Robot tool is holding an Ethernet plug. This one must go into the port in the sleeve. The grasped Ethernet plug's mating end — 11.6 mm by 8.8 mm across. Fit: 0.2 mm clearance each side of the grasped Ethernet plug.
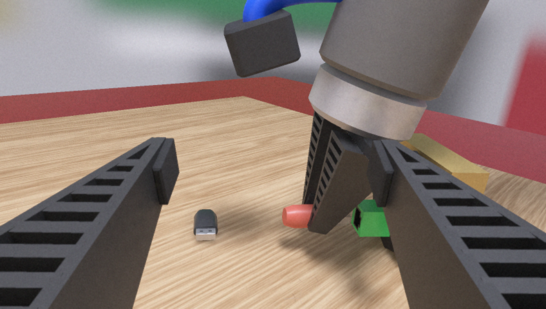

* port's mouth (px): (357, 217)
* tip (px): (347, 215)
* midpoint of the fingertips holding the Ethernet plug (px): (313, 220)
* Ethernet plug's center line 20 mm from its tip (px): (318, 215)
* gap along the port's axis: 6.9 mm
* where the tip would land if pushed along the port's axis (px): (357, 215)
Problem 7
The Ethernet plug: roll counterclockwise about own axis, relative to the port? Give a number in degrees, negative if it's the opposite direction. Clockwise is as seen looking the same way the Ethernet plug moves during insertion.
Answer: -5
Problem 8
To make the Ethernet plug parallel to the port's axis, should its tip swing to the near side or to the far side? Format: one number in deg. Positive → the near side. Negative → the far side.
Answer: 6
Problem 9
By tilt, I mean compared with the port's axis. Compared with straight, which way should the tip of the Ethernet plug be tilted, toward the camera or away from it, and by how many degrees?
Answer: Toward the camera, 6°
